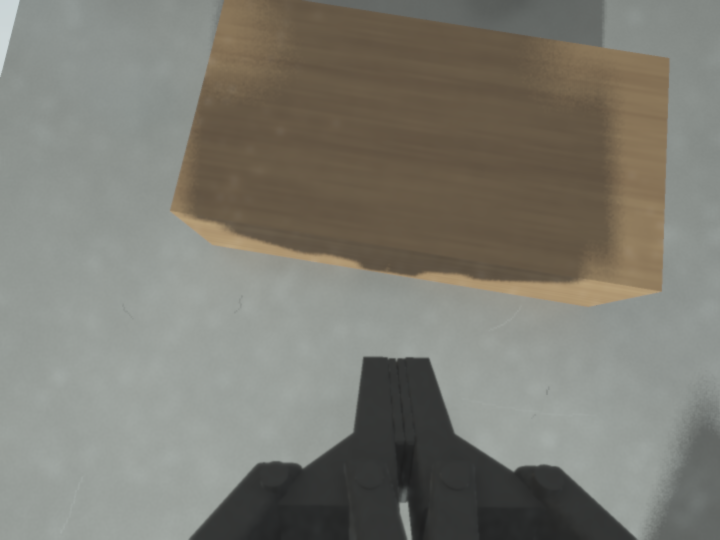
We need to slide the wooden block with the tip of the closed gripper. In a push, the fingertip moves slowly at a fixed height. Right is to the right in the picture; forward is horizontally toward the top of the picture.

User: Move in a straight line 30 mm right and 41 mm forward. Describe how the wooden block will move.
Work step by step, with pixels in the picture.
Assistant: The push goes from (393, 387) to (508, 219).
In the picture, it goes mostly up.
The center of mass is at (421, 159). Projected to the push's height, it's at (427, 141).
The push's line passes right of the center of mass.
Pushing up, right of the center of mass, turns it counterclockwise.
Answer: It slides, and turns counterclockwise by about 20° (seen from above).

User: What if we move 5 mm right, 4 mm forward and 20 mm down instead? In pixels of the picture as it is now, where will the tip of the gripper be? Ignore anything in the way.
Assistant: (403, 368)
